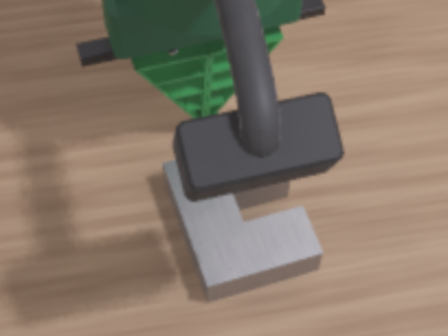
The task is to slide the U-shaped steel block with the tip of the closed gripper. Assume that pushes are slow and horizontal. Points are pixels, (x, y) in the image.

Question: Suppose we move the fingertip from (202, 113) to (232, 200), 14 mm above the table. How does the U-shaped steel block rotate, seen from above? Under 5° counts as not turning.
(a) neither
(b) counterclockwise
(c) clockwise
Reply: a
